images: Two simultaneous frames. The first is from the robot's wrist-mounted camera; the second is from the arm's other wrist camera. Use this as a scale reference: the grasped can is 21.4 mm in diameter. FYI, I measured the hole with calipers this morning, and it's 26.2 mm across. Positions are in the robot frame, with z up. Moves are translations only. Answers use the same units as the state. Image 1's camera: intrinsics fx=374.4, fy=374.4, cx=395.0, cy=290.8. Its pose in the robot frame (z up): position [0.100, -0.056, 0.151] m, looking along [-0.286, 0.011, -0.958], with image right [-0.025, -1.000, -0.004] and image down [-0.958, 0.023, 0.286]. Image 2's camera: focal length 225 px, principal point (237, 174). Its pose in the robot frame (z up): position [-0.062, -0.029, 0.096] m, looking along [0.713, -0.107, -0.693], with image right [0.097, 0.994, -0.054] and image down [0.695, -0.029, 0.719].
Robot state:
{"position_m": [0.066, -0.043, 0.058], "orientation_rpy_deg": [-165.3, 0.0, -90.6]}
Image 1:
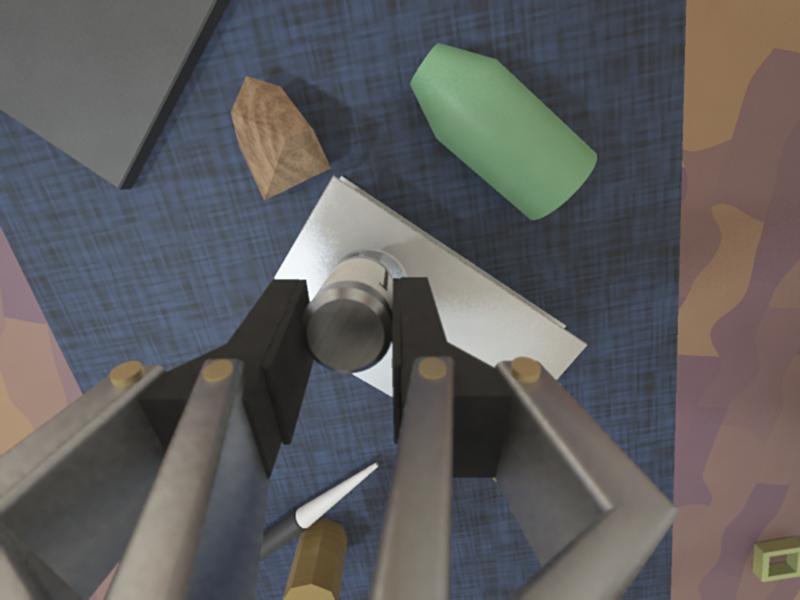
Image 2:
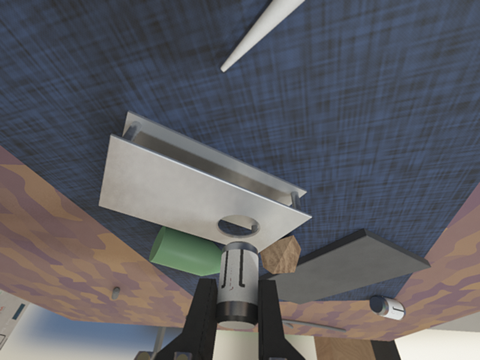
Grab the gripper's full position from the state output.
[0.066, -0.043, 0.058]

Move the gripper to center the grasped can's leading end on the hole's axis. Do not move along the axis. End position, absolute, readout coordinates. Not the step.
[0.063, -0.045, 0.058]

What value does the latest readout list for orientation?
[-165.3, 0.0, -90.6]

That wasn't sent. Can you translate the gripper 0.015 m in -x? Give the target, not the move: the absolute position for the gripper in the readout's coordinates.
[0.051, -0.043, 0.058]
